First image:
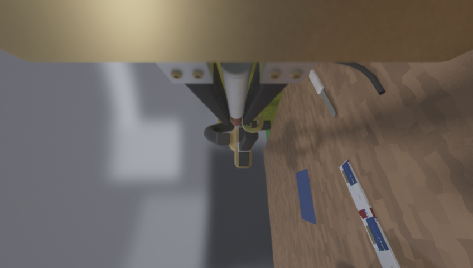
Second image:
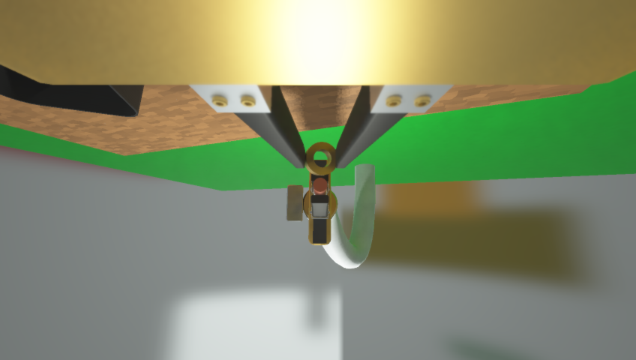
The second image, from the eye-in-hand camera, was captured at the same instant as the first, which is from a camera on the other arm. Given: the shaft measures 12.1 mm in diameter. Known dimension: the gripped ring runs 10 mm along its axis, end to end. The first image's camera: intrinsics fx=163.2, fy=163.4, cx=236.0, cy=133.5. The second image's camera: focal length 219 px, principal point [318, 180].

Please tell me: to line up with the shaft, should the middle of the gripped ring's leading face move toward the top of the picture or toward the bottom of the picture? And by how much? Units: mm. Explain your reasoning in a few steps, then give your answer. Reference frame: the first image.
Leading end at [253, 122], shaft at [236, 120]
Gap along the axis ≈ 4.1 mm
Pushed straight on, it lands at [253, 121]
Its miss has a component of 0.8 px toward the bottom of the picture
Scale that way ≈ 0.82 px/mm
Offset = 0.8 / 0.82 = 1.0 mm
So: 1.0 mm up
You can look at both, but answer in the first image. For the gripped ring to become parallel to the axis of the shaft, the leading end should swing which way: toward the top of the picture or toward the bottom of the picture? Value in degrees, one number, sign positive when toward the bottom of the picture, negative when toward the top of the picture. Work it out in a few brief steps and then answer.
Leading end at [253, 122]
10 mm back along its center line: [251, 121]
If it were straight, that would be at [252, 124]
The difference has a component of 2.0 px toward the top of the picture
At about 0.76 px/mm, that's 2.0 / 0.76 = 2.6 mm
Its tail end leans asin(2.6 / 10) = 15° that way, so its leading end points toward the bottom of the picture
So: -15
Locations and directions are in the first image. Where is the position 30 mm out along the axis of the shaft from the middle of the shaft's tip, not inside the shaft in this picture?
[236, 125]
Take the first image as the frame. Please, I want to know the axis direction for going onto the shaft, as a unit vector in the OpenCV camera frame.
[0.00, -0.14, -0.99]
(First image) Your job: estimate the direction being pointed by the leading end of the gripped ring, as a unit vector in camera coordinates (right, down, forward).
[0.14, 0.13, -0.98]
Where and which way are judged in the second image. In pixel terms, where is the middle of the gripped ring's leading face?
[319, 159]
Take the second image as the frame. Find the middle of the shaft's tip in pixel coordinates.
[320, 184]
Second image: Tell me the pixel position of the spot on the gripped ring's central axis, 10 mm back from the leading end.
[322, 158]
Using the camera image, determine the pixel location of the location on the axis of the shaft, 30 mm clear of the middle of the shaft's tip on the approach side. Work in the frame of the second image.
[320, 177]
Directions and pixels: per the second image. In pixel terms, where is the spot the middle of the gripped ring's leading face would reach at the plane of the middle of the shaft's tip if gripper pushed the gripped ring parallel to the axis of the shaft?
[319, 161]
